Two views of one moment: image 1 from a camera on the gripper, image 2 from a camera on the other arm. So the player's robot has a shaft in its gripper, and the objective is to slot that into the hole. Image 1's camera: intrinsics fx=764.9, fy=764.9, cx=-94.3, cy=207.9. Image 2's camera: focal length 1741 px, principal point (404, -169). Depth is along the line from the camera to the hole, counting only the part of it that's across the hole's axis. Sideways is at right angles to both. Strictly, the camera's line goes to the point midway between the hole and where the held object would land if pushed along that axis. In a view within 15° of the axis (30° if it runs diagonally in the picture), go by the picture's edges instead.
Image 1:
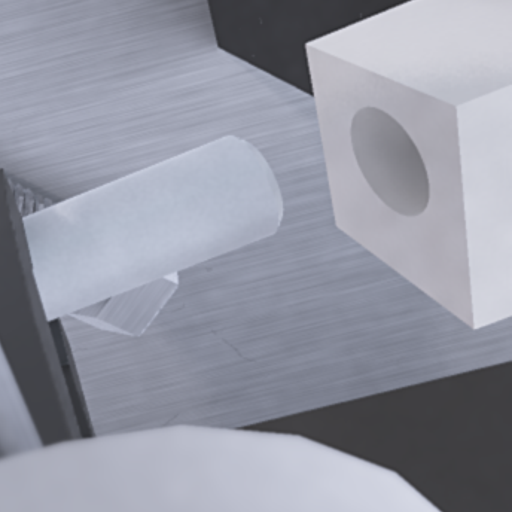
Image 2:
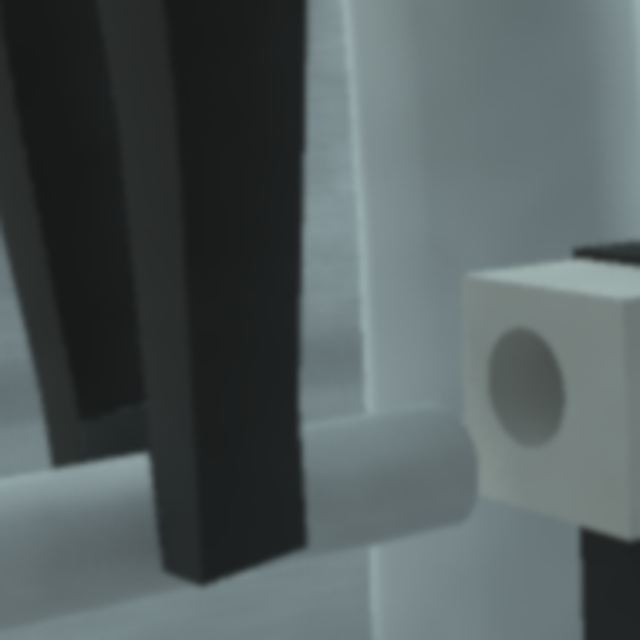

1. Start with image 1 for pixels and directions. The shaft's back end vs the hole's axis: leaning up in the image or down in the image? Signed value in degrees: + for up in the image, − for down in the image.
0

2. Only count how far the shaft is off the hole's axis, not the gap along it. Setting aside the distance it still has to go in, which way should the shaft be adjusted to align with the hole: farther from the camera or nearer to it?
Nearer

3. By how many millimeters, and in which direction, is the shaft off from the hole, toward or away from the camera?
6.6 mm away from the camera
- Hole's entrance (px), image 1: (387, 161)
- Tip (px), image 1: (259, 181)
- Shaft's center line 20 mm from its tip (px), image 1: (127, 232)
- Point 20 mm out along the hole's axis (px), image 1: (243, 218)
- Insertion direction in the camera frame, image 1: [0.92, -0.38, -0.09]
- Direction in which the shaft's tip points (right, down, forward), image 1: [0.92, -0.38, -0.09]
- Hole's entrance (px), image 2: (525, 387)
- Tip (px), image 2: (449, 462)
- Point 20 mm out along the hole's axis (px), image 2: (408, 408)
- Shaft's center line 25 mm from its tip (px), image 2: (289, 496)
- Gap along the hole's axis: 13.8 mm
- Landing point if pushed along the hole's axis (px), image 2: (528, 446)
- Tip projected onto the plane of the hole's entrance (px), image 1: (352, 144)
